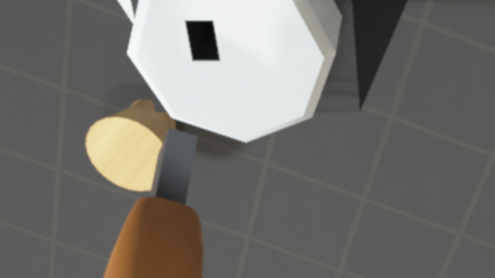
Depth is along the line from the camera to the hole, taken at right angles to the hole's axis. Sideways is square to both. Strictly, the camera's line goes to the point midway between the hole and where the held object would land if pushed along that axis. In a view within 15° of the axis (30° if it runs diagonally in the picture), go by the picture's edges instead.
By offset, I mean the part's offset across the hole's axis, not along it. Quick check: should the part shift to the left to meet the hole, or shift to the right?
It should shift to the left.
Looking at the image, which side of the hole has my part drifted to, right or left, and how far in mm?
Right, 2 mm
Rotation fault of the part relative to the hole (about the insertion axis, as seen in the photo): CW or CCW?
CW
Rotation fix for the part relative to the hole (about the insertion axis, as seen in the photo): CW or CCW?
CCW
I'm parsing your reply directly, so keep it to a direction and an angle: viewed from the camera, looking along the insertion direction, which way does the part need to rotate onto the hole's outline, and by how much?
counterclockwise 27°
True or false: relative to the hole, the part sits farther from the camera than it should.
True
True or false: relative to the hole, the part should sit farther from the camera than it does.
False
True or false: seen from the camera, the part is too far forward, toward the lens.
False
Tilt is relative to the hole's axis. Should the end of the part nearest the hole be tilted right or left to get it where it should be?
right
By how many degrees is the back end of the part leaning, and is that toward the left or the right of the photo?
7°, toward the right.
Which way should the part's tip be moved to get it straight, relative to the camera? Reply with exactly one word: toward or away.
away
